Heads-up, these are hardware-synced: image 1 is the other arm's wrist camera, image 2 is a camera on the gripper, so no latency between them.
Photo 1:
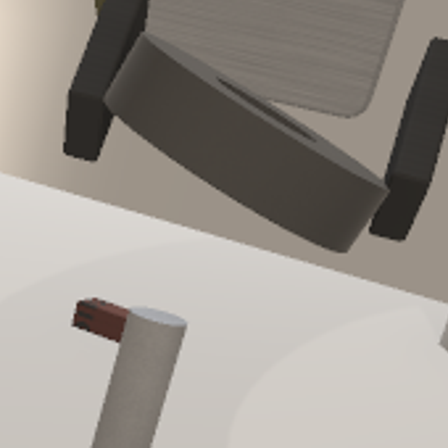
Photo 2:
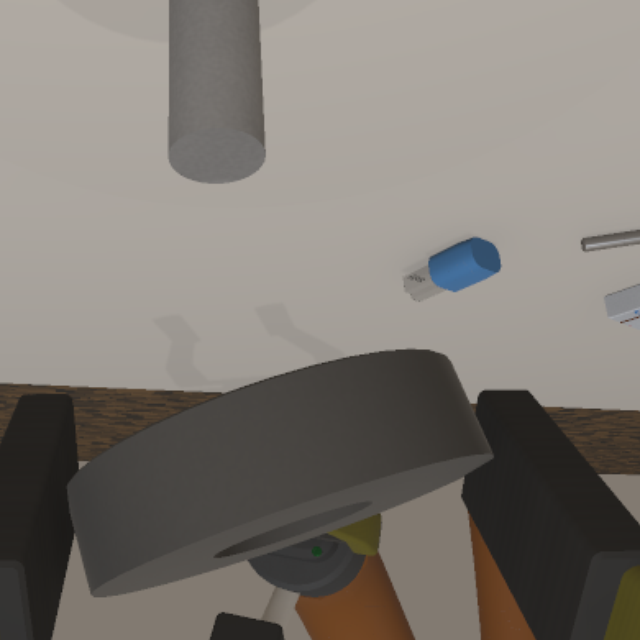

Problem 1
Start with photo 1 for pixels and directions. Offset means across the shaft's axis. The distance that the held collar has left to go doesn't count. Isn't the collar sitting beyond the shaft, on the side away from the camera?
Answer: No
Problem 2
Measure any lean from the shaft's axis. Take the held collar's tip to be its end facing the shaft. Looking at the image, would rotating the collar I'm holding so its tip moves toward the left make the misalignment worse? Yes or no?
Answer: Yes
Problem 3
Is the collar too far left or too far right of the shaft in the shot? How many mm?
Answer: Right, 5 mm
